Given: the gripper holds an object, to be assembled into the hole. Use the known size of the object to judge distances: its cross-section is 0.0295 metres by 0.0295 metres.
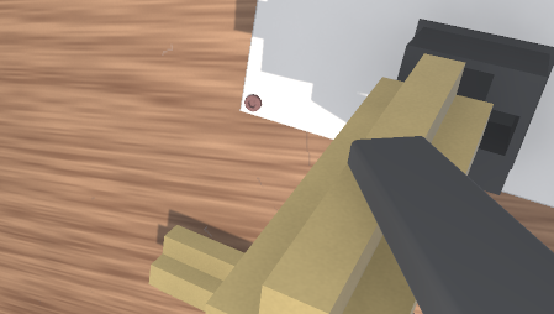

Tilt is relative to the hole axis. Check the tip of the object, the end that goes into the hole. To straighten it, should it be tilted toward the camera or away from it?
Away from it
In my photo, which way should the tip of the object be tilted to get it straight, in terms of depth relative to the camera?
Away from the camera
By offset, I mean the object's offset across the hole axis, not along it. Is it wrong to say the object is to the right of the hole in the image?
Yes
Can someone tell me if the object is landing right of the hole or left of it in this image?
It's landing left of it.
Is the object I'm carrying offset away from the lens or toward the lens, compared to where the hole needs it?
It's offset toward the lens.
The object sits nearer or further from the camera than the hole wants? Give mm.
Nearer, 3 mm.
